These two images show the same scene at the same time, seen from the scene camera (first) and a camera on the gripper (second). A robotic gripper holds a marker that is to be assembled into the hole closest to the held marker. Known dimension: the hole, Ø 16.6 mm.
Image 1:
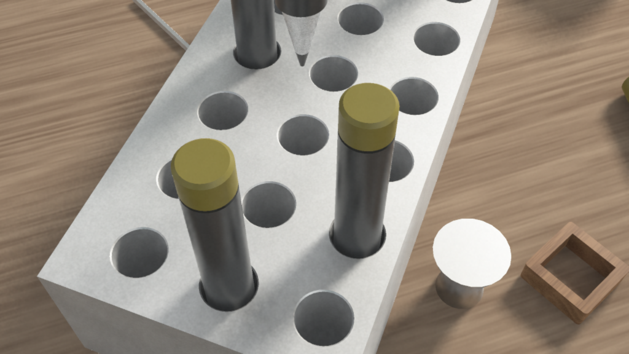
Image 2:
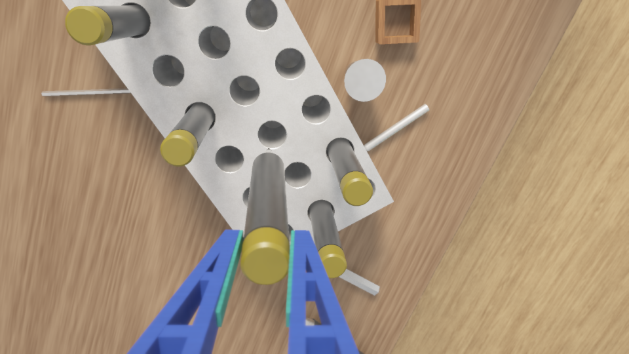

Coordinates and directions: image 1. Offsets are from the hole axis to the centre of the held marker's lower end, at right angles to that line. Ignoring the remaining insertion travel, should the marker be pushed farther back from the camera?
No.
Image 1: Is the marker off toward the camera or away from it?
away
